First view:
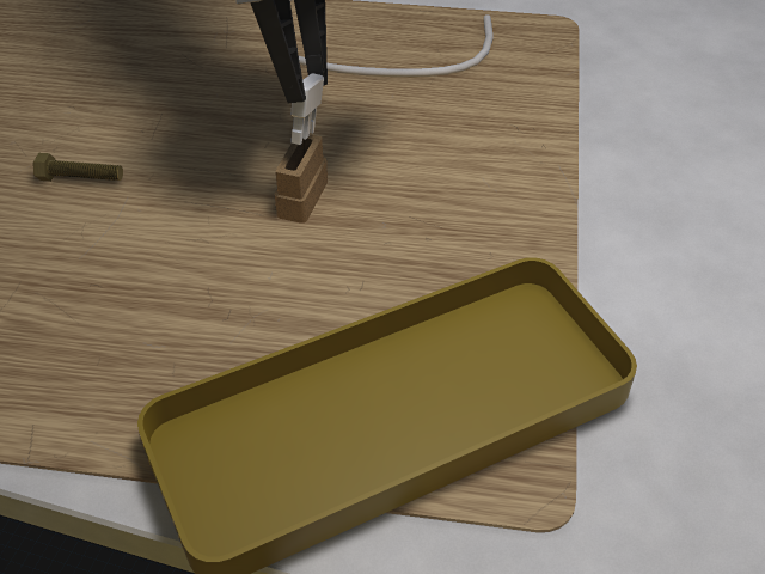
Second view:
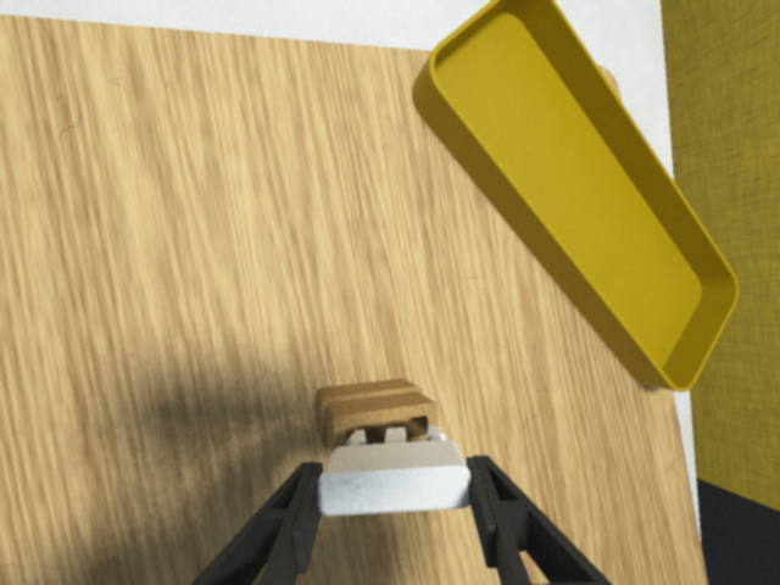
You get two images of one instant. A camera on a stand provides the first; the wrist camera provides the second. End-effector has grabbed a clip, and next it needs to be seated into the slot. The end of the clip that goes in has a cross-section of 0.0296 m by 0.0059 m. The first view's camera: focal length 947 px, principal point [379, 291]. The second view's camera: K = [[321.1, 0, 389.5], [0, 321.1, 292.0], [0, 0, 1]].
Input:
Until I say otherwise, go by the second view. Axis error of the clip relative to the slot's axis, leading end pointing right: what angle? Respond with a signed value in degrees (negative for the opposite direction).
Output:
21
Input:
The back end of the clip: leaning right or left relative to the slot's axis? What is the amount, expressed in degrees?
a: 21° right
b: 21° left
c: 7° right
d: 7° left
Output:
b
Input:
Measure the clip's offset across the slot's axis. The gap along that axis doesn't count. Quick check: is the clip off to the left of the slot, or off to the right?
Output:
It's off to the left.
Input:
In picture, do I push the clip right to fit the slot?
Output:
Yes
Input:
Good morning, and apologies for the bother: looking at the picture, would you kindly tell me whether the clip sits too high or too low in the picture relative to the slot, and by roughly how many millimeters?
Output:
Too high, by 2.5 mm
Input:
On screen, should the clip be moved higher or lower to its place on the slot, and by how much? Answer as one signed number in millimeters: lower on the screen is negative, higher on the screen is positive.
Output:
-2.5 mm
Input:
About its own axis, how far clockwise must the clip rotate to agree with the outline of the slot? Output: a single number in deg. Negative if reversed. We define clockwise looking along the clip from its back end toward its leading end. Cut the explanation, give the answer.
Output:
2
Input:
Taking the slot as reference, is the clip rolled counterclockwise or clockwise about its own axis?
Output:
Counterclockwise
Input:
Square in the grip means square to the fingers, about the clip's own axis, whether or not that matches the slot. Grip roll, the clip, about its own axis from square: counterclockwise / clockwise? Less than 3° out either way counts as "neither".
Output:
neither
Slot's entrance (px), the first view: [299, 153]
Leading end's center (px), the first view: [302, 137]
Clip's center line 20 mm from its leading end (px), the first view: [306, 104]
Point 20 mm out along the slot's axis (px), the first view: [296, 127]
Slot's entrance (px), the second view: [389, 431]
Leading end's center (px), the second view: [396, 437]
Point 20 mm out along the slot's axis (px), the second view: [410, 454]
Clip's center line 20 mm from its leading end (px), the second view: [395, 464]
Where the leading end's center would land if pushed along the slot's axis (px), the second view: [385, 424]
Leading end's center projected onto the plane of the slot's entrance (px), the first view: [303, 153]
